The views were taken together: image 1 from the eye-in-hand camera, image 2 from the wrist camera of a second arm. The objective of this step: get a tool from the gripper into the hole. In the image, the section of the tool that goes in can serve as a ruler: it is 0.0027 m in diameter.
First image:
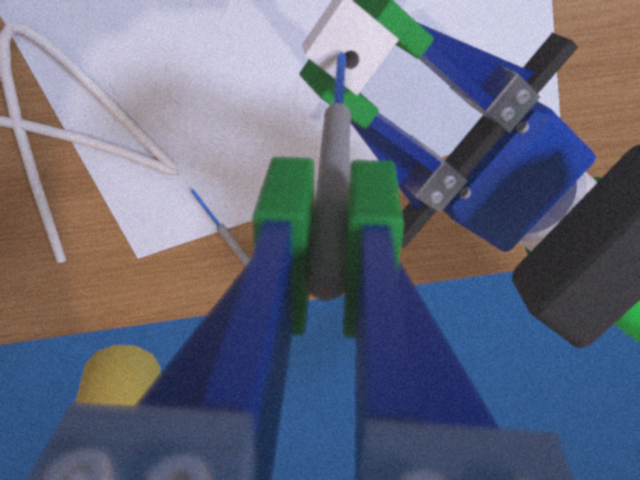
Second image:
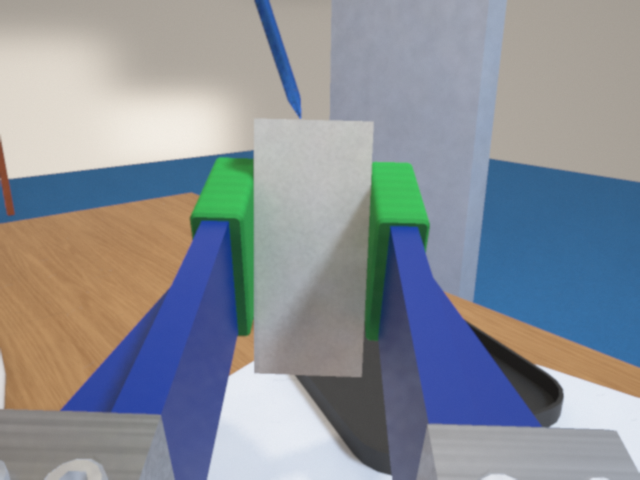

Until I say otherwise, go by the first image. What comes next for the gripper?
Swing the tool's back end 6 deg to the right and 19 deg toward the top of the picture, pivoting on its tip. Move the tool 2.7 mm to the right and 2.4 mm toward the bottom of the picture. Then slide it straight in.
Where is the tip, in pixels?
(341, 51)
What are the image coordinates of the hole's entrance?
(350, 59)
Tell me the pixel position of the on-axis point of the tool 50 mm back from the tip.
(335, 142)
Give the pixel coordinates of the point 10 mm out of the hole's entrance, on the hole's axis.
(354, 63)
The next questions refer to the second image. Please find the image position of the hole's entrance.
(298, 119)
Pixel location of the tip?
(300, 118)
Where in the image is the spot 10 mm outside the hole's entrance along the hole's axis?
(299, 63)
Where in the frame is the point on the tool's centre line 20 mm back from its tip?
(265, 12)
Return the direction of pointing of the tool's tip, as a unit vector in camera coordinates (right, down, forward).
[0.31, 0.90, 0.30]
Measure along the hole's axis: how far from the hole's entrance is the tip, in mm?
0.2 mm
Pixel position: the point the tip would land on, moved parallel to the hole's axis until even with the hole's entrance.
(300, 119)
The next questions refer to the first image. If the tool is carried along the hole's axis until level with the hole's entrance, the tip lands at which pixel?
(341, 51)
